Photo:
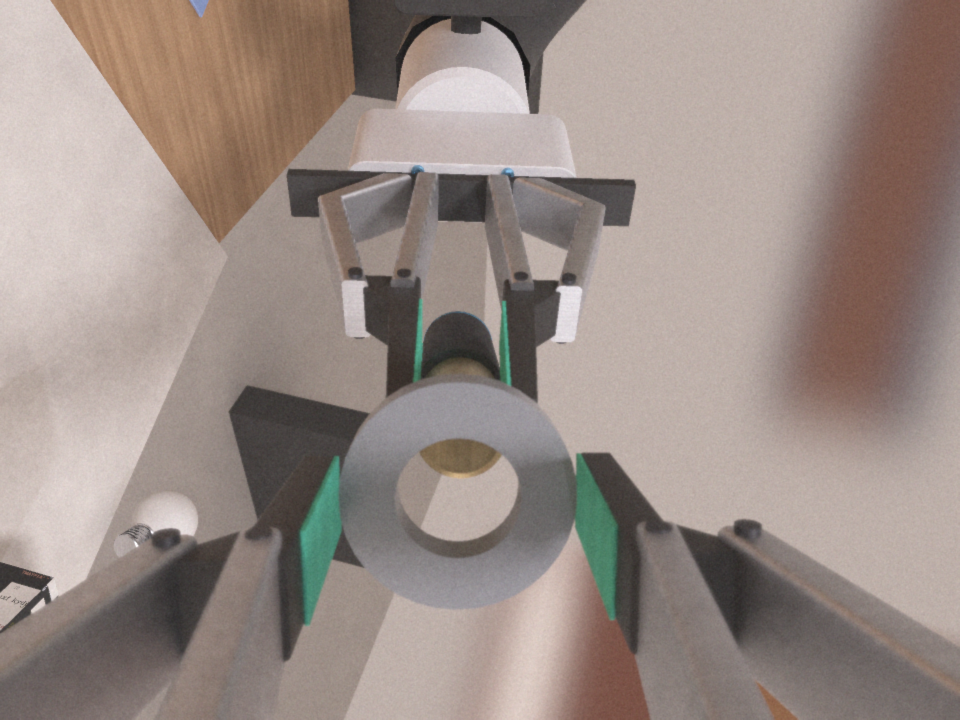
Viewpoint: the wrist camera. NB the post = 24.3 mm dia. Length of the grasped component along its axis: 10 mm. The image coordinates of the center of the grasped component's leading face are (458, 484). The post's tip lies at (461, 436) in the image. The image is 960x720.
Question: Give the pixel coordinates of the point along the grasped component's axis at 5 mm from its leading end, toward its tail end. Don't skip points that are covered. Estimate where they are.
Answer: (458, 491)
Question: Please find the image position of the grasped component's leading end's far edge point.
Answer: (461, 590)
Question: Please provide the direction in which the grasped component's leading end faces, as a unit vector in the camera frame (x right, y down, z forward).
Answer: [-0.03, -0.19, 0.98]
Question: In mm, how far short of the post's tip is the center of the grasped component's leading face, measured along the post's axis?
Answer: 18.3 mm
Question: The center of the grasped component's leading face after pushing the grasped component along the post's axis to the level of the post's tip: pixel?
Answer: (457, 460)
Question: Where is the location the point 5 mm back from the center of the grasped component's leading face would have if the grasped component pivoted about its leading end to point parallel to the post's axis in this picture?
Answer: (458, 491)
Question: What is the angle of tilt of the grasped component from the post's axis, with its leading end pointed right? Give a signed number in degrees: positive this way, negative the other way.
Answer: 0
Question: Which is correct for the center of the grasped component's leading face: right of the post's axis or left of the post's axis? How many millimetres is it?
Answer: Left, 1.2 mm
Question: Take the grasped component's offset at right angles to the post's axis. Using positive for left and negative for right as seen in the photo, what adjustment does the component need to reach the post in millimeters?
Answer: -1.2 mm
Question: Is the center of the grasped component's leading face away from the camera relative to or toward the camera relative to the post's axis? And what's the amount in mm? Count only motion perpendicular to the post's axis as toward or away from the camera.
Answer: Away, 6.6 mm
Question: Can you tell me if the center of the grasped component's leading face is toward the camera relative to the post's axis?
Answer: No
